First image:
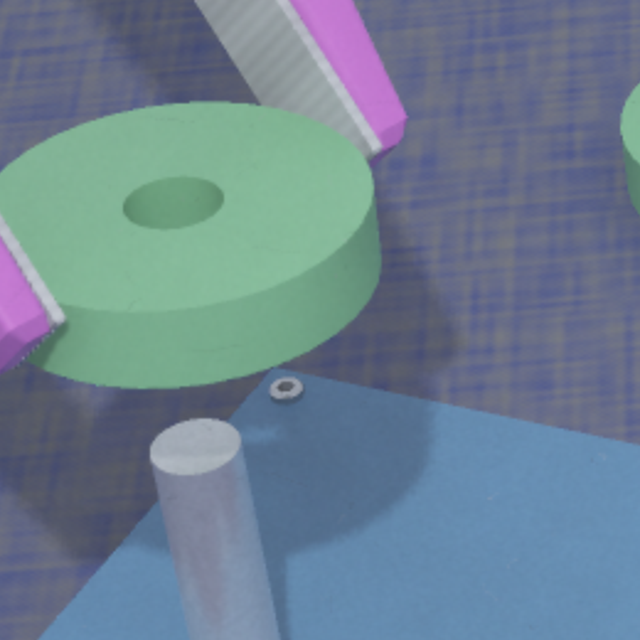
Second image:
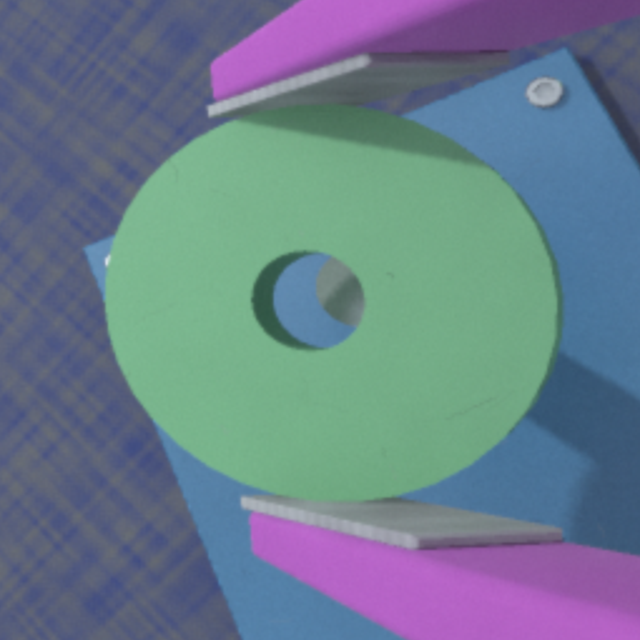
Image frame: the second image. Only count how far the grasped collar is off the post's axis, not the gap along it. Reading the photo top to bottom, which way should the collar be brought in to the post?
Toward the top
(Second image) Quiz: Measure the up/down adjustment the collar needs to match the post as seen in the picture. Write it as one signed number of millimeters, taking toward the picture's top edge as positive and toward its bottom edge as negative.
+3.2 mm
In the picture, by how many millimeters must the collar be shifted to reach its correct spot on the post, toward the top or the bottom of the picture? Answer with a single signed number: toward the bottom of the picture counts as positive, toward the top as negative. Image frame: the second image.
-3.2 mm
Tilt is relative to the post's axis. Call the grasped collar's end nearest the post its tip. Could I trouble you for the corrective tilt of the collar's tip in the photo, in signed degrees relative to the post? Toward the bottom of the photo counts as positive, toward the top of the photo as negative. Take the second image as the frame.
+4°
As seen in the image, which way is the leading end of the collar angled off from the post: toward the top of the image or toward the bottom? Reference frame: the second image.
top
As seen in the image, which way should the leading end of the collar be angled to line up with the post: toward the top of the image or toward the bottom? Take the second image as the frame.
bottom
